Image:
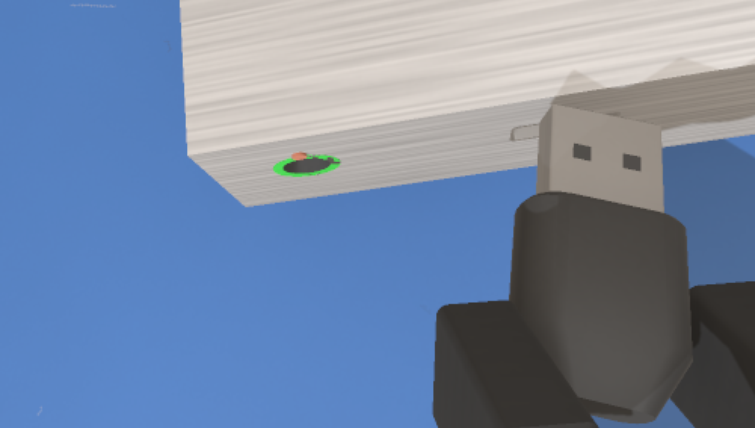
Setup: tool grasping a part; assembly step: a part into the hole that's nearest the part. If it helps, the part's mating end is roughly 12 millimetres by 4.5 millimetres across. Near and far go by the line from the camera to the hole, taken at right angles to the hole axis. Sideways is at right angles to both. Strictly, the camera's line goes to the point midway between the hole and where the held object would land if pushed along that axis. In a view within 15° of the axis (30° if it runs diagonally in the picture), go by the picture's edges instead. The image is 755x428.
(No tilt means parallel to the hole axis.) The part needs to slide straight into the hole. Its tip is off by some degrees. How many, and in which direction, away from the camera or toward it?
15 degrees, away from the camera.
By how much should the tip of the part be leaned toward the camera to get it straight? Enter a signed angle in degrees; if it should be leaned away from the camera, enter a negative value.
15°
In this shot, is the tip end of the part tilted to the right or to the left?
It's tilted to the right.
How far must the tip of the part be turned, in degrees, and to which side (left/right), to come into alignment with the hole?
12 degrees, left
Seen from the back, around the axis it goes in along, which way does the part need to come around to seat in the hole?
Counterclockwise
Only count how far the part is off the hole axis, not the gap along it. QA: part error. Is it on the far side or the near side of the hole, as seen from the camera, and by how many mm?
Near side, 11.1 mm
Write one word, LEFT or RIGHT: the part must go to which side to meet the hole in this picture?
LEFT
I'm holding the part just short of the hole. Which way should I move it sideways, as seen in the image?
Left.
